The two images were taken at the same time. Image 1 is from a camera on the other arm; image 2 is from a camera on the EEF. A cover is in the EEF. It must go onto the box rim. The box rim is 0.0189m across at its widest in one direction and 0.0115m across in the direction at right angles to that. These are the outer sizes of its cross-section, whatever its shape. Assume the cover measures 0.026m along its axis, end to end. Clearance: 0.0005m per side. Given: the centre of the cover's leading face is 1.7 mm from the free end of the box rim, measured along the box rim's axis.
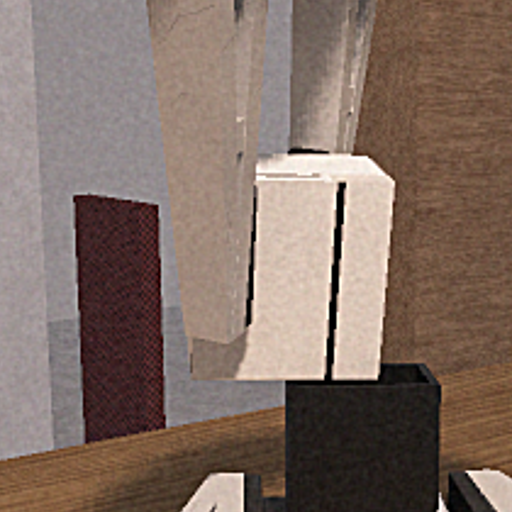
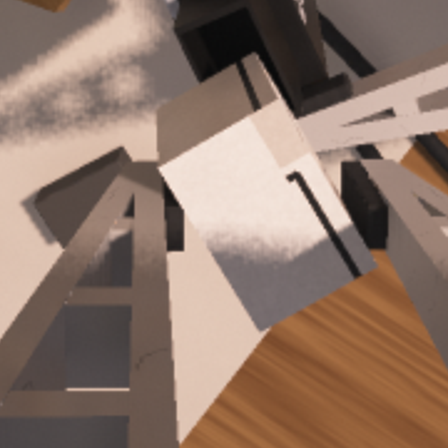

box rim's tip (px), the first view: (359, 374)
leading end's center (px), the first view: (277, 356)
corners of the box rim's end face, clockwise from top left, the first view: (284, 364), (424, 363), (441, 385), (288, 387)
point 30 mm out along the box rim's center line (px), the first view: (361, 140)
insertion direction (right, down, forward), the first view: [0.01, 0.99, 0.17]
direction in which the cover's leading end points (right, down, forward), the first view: [-0.04, 0.95, 0.31]
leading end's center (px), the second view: (247, 150)
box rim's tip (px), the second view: (238, 72)
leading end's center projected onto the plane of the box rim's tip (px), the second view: (247, 145)
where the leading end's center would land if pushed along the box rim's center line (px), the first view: (277, 369)

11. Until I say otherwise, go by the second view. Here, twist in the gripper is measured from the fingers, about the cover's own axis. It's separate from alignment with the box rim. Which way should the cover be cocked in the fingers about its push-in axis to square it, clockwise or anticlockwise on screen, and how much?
clockwise, 30°

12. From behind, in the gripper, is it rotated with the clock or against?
against

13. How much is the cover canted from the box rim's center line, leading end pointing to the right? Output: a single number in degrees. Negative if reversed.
-6

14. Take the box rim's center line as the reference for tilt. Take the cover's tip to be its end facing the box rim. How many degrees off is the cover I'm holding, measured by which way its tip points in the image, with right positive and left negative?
-6°

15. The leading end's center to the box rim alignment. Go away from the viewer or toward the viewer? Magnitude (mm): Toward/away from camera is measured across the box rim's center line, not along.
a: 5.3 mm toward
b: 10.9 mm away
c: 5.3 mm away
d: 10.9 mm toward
d

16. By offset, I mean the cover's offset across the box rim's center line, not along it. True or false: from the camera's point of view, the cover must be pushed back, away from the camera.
False

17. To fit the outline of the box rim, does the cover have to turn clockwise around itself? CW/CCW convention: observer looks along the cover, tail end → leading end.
yes

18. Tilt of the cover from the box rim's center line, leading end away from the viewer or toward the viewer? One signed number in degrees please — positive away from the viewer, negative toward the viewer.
6

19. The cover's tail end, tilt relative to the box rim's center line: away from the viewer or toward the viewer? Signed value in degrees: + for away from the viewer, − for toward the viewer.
-6

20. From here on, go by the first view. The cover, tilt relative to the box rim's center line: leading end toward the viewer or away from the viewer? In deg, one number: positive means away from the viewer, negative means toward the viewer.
8

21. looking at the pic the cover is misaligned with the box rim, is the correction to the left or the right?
to the right

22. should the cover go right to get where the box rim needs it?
yes

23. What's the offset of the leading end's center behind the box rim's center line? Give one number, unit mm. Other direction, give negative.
2.6

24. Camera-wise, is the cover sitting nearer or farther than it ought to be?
farther
